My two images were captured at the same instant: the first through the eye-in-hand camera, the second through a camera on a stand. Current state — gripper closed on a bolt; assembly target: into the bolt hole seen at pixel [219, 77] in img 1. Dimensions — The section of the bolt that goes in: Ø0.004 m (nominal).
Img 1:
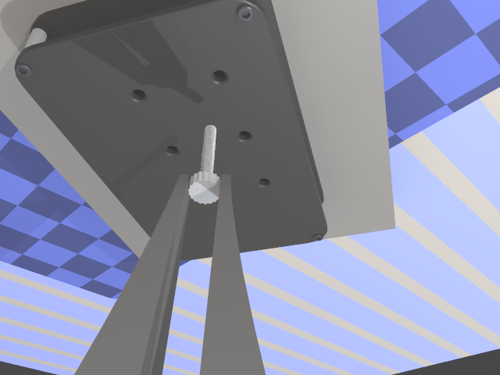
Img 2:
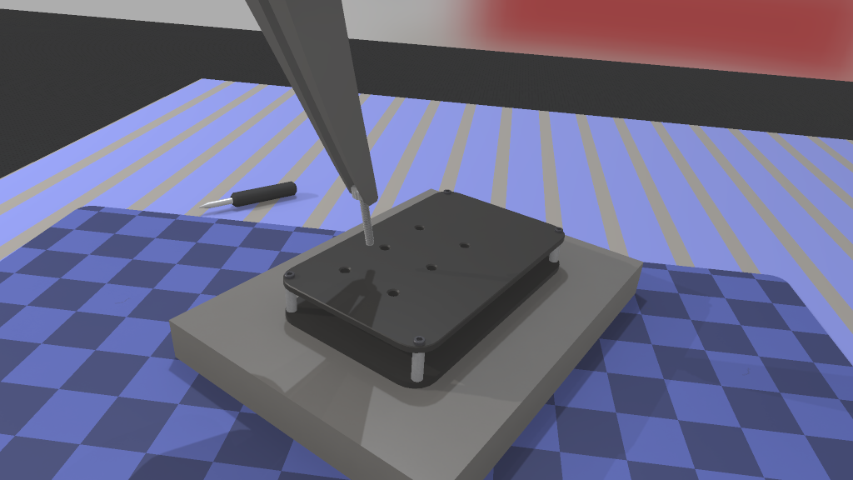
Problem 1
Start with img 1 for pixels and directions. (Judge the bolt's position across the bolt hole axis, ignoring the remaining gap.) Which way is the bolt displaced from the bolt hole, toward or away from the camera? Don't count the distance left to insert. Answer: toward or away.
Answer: away

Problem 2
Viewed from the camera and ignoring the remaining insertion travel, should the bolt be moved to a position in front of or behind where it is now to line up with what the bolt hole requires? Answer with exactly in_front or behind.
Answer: in_front

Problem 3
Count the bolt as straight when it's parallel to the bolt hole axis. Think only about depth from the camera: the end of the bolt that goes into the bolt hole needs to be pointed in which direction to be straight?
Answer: Toward the camera

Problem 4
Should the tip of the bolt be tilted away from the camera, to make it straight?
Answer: No

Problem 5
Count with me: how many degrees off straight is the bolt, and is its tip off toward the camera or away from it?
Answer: 9 degrees, away from the camera.

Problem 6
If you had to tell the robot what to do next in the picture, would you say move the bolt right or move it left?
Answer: I'd say move it right.
